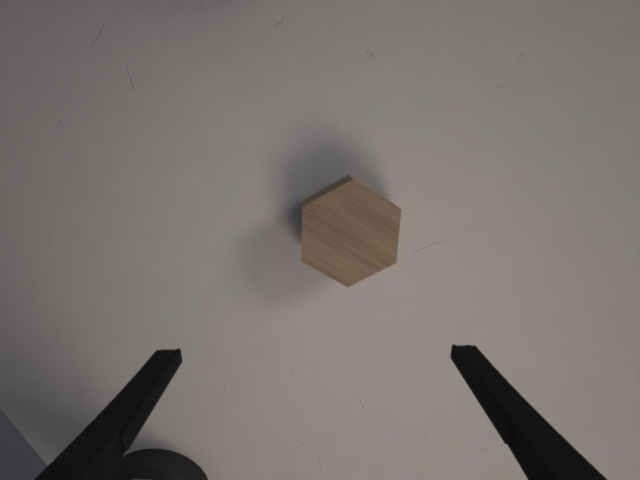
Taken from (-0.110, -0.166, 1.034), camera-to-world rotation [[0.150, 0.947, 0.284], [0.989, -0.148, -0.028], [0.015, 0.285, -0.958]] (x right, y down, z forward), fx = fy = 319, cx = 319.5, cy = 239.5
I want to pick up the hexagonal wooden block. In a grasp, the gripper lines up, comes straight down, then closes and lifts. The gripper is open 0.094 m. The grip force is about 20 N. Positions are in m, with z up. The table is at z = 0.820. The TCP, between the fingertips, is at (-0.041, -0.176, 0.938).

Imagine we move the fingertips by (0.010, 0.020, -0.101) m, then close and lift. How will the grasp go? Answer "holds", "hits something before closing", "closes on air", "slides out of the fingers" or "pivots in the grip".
slides out of the fingers

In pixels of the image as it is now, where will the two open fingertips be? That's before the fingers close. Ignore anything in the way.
(277, 266) and (419, 264)

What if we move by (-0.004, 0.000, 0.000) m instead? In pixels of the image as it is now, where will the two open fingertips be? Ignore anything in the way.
(179, 346) and (450, 342)

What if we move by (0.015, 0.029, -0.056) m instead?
(285, 304) and (462, 302)

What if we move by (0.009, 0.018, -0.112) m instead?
(275, 260) and (411, 258)

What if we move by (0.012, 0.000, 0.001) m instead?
(190, 385) and (452, 380)

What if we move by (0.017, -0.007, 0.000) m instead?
(175, 396) and (433, 392)

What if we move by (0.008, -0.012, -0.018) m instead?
(176, 347) and (404, 343)

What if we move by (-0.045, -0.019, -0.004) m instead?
(91, 235) and (381, 233)

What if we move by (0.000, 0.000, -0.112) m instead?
(247, 251) and (384, 250)
